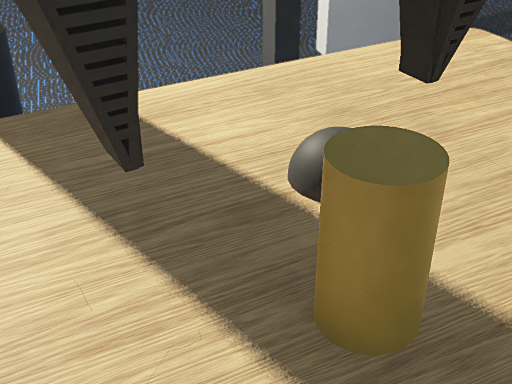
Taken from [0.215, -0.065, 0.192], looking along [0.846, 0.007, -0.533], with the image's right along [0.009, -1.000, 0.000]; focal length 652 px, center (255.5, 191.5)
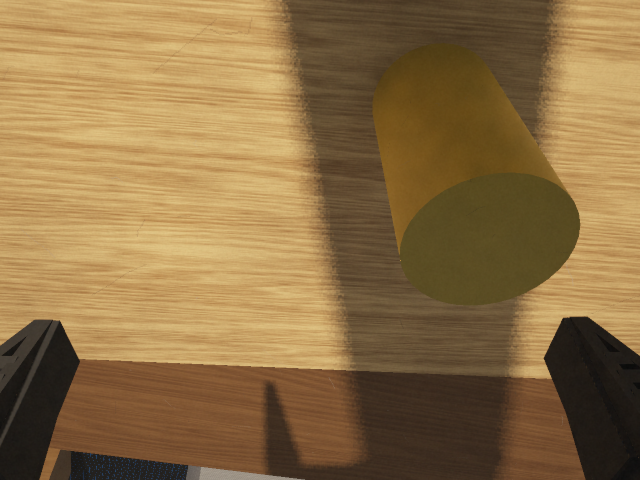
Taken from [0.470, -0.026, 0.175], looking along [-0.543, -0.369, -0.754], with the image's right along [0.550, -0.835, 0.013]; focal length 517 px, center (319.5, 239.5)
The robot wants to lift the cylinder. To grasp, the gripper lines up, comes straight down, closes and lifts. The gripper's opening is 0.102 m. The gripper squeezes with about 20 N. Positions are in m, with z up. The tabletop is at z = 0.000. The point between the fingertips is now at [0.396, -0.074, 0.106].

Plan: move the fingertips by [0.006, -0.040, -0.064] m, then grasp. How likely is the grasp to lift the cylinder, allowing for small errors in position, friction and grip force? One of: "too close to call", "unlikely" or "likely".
likely
